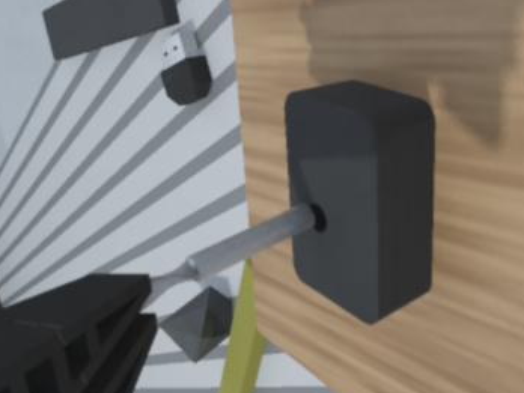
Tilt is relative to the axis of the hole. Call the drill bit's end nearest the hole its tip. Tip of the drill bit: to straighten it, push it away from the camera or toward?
Away
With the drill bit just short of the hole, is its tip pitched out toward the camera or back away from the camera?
Out toward the camera
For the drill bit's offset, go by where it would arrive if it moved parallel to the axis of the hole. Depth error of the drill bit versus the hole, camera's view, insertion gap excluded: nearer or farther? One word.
farther
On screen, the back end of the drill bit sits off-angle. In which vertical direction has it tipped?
Down
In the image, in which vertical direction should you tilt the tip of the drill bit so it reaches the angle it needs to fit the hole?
Down
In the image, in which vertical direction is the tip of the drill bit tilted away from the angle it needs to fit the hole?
Up
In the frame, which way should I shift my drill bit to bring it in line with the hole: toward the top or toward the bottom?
bottom
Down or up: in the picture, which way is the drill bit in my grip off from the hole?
up
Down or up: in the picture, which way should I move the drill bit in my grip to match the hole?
down
